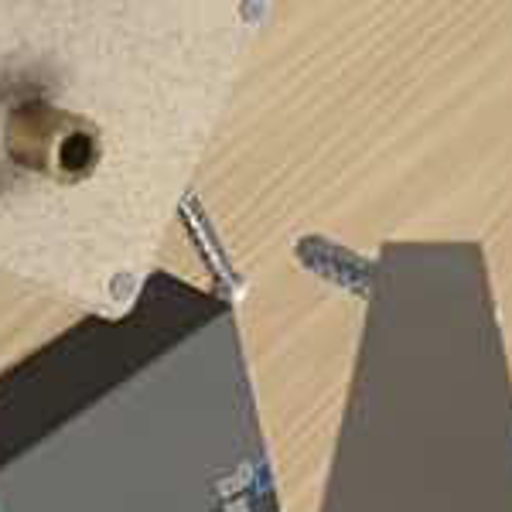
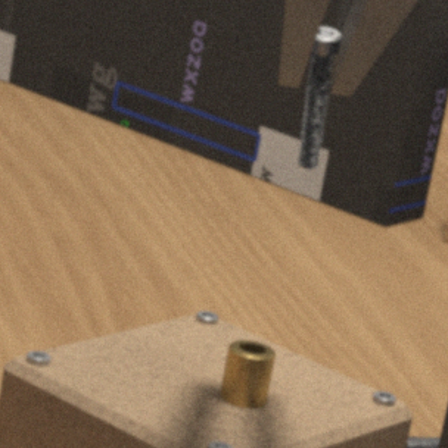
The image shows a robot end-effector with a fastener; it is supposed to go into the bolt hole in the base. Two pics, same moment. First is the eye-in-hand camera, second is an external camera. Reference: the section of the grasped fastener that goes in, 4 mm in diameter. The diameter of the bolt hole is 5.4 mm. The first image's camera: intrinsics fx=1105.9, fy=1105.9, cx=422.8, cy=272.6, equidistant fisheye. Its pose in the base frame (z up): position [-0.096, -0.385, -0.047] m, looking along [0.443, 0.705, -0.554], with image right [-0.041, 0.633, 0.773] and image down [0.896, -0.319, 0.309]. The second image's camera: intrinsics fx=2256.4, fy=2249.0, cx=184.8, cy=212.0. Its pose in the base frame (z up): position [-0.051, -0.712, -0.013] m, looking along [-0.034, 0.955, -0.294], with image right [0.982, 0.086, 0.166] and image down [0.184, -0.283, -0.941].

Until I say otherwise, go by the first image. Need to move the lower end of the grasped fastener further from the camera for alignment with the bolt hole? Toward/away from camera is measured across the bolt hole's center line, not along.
No
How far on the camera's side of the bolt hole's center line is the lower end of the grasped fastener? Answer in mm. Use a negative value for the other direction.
-7
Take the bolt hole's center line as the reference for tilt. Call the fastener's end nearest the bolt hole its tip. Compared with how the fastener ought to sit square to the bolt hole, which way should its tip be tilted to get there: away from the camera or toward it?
Toward it
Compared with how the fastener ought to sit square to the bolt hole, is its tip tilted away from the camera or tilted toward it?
Away from the camera
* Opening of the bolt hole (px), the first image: (76, 151)
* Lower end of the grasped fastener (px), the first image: (307, 249)
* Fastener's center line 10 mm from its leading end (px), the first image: (365, 277)
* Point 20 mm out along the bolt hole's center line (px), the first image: (175, 193)
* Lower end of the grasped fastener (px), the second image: (307, 165)
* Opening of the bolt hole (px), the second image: (252, 348)
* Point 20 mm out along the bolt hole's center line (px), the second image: (271, 248)
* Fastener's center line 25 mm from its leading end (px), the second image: (323, 41)
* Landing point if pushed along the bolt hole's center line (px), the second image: (273, 342)
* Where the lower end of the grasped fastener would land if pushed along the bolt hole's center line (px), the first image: (113, 168)
